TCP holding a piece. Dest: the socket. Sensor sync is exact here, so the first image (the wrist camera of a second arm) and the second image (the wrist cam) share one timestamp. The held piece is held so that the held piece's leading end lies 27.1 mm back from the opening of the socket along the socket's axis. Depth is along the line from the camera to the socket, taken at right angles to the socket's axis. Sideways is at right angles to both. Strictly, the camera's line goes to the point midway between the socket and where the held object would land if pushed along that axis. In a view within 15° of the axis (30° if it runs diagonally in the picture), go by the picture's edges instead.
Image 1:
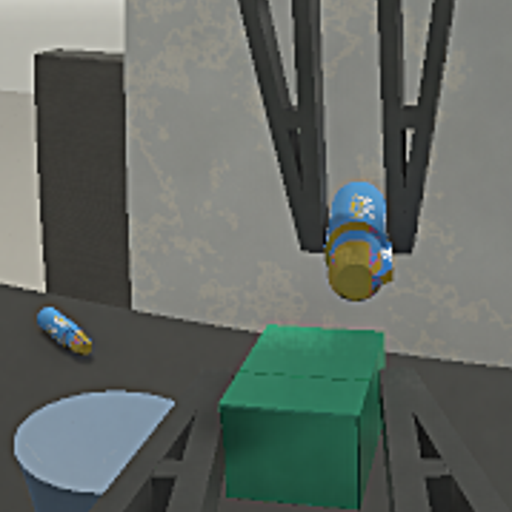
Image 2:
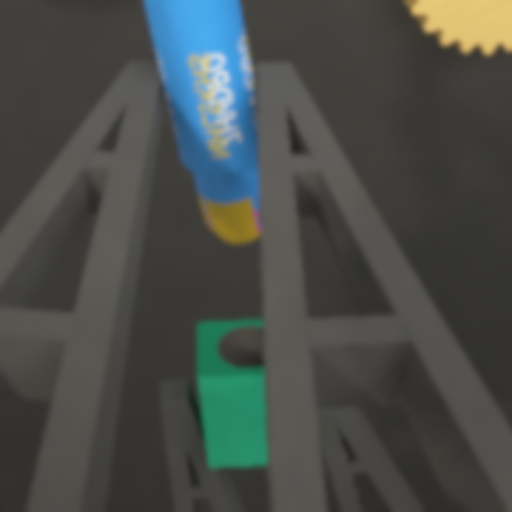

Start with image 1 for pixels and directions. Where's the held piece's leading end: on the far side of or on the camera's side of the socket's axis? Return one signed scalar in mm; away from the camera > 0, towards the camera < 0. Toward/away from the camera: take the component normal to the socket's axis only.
-3

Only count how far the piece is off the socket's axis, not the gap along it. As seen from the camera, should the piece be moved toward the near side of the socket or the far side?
far

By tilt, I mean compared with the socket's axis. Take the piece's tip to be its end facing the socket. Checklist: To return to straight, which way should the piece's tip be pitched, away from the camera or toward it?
The tip should be pitched 3° away from the camera.

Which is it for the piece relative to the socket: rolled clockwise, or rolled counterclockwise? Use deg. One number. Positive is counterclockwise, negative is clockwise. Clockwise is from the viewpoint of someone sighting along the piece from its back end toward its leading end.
-2
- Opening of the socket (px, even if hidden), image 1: [326, 370]
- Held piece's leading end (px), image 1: [355, 281]
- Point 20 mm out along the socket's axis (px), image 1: [349, 316]
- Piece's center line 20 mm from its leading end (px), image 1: [357, 244]
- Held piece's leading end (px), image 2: [242, 229]
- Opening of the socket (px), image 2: [249, 346]
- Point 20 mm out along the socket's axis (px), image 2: [243, 253]
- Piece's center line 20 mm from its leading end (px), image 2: [215, 111]
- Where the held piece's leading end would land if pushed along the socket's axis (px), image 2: [250, 360]
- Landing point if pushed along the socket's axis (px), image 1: [326, 350]
